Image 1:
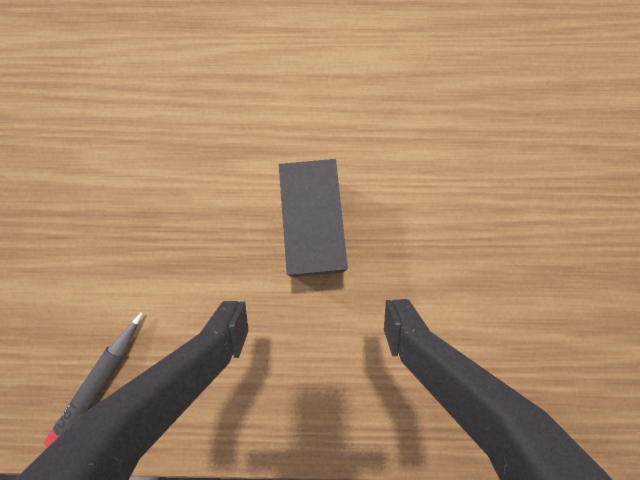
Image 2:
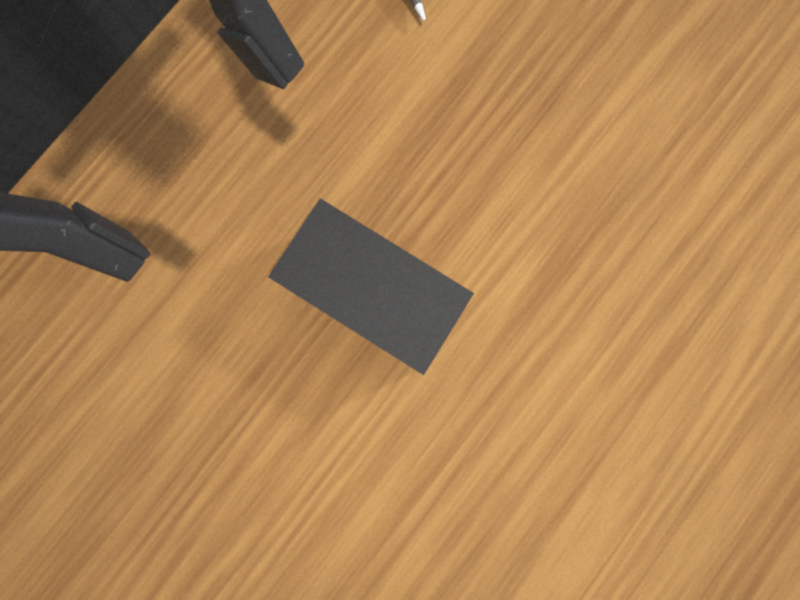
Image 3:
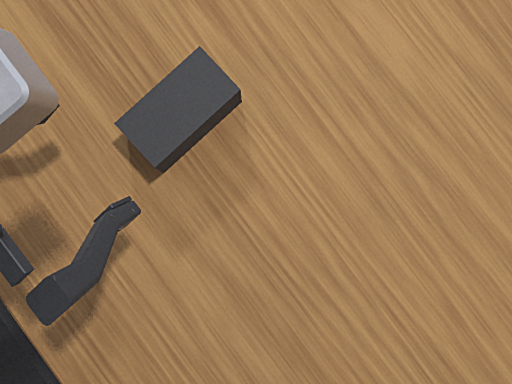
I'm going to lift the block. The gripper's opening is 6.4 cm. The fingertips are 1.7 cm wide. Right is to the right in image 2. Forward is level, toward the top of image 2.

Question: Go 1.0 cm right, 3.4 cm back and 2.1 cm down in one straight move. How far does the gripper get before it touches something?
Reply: All the way
